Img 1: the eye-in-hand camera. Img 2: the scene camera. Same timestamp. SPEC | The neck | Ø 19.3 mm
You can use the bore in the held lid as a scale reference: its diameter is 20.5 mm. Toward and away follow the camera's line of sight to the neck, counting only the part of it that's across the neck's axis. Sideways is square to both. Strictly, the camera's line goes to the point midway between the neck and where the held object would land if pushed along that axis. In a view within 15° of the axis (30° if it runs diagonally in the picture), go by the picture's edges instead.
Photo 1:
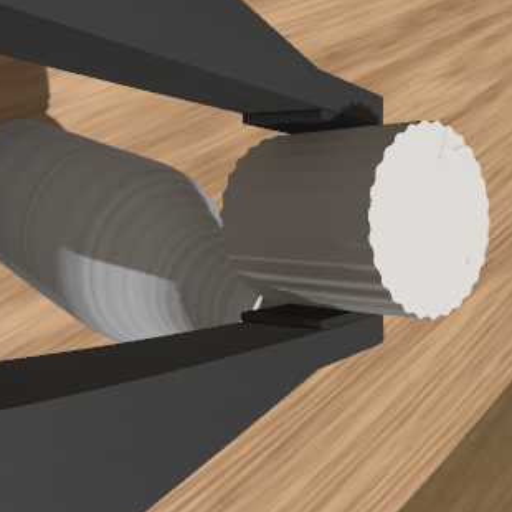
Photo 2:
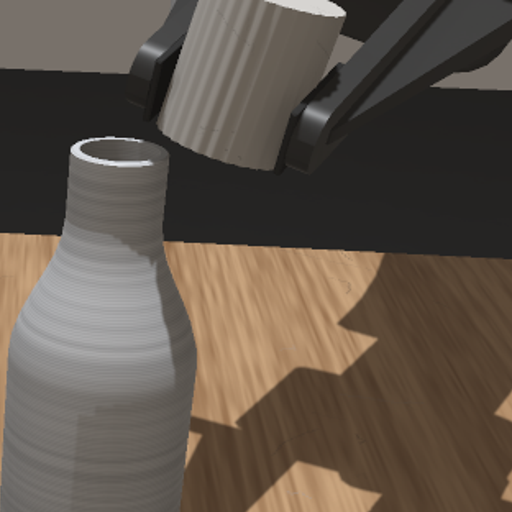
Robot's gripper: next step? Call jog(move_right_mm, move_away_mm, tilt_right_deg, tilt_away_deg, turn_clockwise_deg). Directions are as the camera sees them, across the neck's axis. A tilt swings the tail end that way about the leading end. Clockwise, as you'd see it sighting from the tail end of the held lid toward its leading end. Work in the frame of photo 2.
jog(-19.3, 0.7, -13, 0, 0)
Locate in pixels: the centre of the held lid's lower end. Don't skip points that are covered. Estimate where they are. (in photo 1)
[286, 218]
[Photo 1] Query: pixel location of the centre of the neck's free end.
[283, 319]
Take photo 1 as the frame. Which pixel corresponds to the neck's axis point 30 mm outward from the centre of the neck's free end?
[428, 378]
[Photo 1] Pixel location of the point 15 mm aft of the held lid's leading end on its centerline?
[355, 219]
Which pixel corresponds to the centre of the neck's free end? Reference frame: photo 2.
[120, 150]
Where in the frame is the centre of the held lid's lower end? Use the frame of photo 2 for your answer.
[221, 142]
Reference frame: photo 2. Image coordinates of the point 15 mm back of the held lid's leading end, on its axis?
[249, 67]
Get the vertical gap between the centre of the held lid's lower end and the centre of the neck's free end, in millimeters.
3
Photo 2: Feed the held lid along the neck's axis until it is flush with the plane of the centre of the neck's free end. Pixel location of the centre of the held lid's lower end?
[220, 158]
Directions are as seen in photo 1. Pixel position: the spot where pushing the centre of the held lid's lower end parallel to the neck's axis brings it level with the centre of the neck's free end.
[273, 214]
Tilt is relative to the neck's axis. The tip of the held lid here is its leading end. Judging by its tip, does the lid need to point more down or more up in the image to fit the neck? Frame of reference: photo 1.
up
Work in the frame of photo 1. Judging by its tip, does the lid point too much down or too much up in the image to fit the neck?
down
